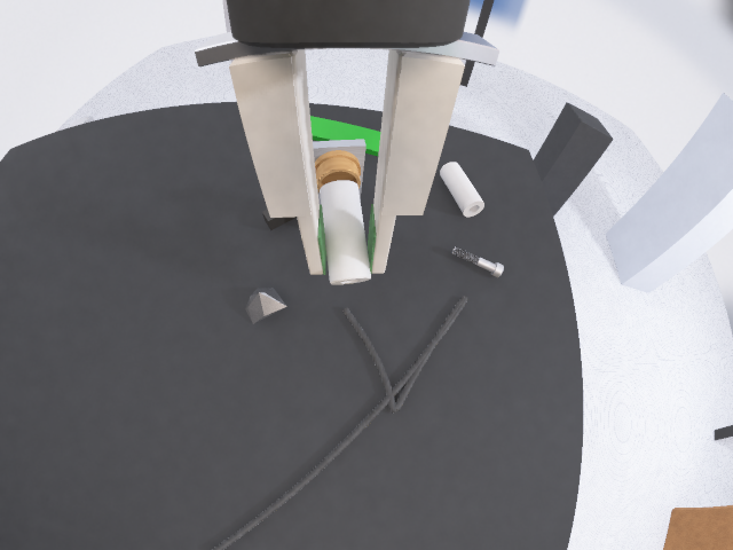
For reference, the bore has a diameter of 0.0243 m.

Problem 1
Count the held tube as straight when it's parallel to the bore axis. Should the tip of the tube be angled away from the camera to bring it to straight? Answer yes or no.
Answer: yes
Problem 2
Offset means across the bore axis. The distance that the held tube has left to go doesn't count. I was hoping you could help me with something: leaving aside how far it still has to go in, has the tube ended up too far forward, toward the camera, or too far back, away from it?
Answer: forward
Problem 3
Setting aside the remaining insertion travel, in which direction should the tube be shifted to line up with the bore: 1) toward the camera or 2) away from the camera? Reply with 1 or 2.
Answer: 2
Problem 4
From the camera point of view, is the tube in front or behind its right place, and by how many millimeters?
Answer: In front, 4.0 mm
